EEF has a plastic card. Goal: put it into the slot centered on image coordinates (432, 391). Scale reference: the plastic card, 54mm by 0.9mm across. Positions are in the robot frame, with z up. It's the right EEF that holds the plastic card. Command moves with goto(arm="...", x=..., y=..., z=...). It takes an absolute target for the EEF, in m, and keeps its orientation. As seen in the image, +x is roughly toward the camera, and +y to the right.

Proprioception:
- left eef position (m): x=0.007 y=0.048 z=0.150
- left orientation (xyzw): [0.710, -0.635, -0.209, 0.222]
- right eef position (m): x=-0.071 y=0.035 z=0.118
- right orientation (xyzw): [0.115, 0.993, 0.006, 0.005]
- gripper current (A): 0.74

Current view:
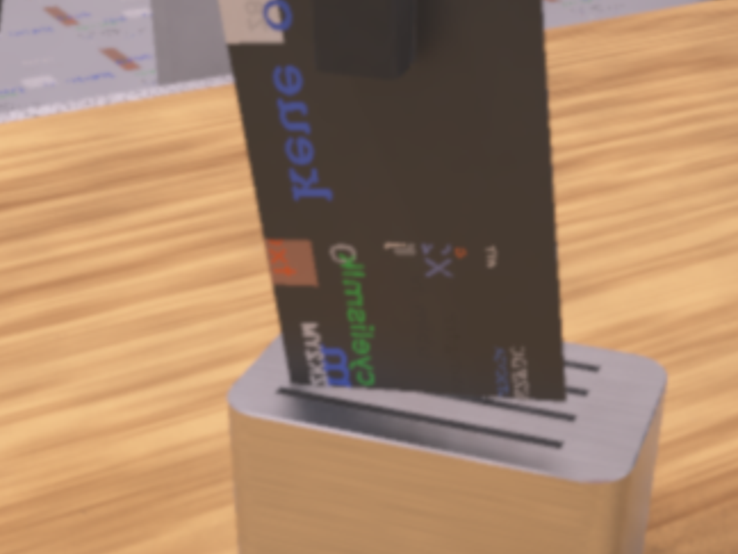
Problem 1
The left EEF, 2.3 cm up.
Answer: goto(arm="left", x=0.007, y=0.048, z=0.173)
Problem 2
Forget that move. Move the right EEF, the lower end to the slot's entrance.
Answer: goto(arm="right", x=-0.078, y=0.036, z=0.114)
